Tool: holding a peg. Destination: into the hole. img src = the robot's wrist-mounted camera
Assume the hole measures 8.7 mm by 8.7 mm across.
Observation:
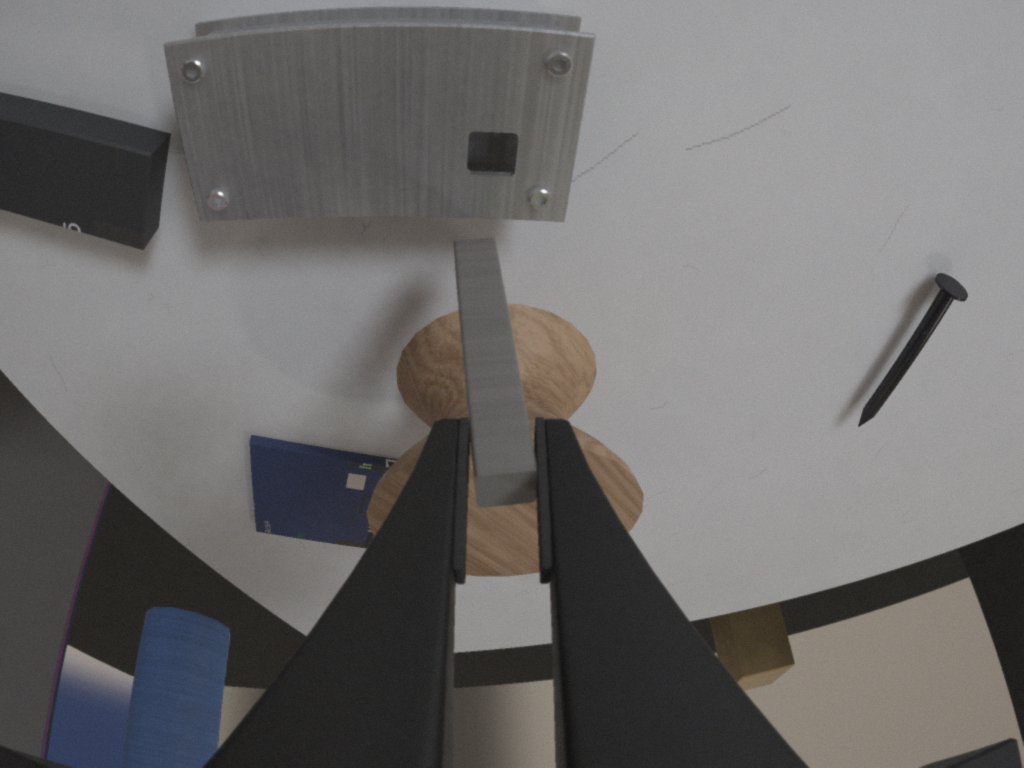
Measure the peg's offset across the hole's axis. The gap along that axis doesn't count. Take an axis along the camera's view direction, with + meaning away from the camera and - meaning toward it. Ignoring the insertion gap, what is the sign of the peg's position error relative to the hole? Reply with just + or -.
+

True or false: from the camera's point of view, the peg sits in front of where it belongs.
False

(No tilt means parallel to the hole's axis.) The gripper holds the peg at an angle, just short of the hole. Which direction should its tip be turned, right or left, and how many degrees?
Right, 3.3 degrees

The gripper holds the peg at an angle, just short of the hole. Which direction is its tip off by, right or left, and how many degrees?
Left, 3.3 degrees

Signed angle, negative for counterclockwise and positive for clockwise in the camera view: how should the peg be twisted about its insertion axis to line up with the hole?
4.5°

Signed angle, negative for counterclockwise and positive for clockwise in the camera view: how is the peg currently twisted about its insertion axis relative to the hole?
-4.5°

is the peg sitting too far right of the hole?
no

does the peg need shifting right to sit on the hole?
yes
